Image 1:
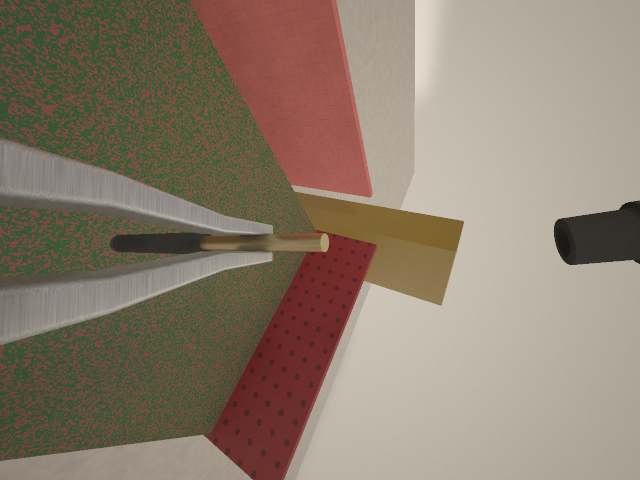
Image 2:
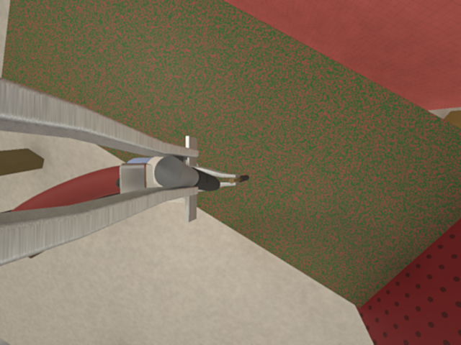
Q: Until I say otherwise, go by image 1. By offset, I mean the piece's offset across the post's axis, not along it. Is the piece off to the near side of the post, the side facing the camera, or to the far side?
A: near
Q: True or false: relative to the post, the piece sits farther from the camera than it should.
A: False
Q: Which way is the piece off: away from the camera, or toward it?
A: toward
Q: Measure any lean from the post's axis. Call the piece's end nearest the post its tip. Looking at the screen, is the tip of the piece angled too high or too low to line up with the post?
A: Too low
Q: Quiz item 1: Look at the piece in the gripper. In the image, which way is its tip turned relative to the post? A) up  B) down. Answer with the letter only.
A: B
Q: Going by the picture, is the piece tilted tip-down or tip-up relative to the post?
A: tip-down
